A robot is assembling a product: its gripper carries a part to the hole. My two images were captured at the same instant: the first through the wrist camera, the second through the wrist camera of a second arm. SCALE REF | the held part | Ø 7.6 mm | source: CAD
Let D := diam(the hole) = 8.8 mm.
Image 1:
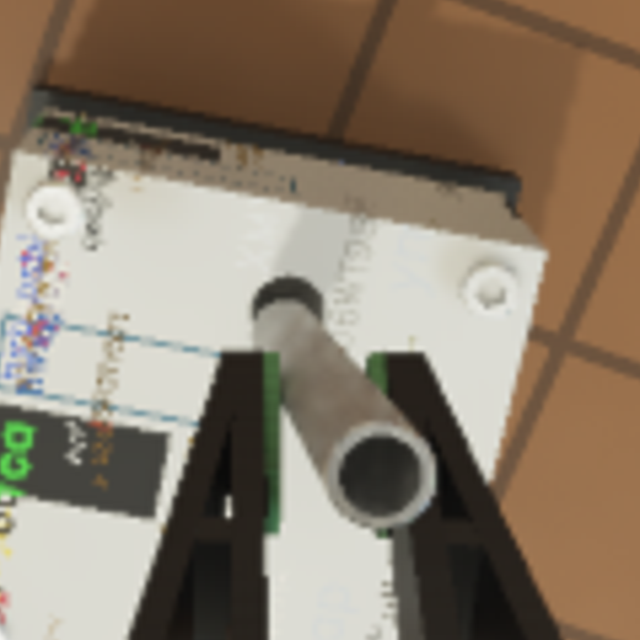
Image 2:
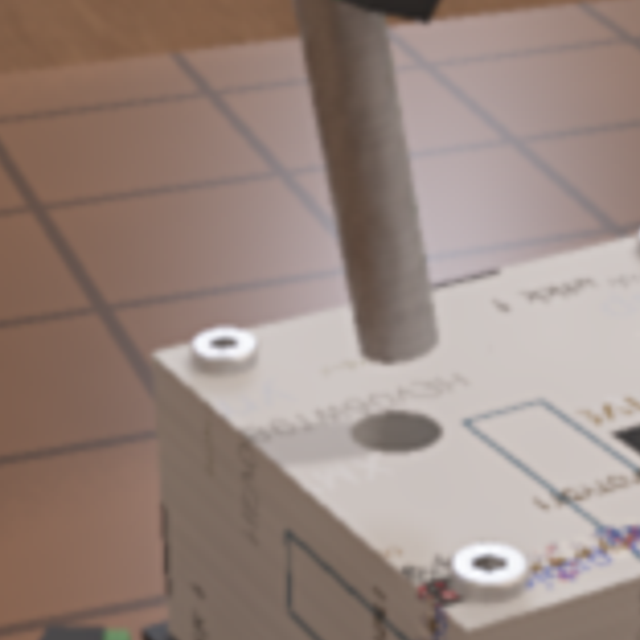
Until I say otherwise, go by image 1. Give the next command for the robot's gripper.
Swing the part's back end 4° to the left and 8° further from the camera, pivoting on its tip. Shift the part 1 mm to the right. Then guide it straight in.
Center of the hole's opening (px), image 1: [287, 312]
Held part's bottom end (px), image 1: [285, 334]
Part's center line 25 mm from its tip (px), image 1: [308, 368]
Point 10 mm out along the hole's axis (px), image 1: [290, 336]
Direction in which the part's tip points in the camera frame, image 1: [-0.05, -0.09, 0.99]
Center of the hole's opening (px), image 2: [396, 431]
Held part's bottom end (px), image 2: [399, 343]
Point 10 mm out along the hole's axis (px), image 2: [395, 336]
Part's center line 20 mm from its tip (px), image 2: [364, 148]
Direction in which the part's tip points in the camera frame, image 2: [0.15, 0.83, 0.53]
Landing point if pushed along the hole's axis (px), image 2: [399, 433]
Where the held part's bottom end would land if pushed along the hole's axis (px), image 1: [283, 312]
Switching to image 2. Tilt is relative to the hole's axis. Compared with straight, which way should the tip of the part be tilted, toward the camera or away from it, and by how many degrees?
Toward the camera, 3°
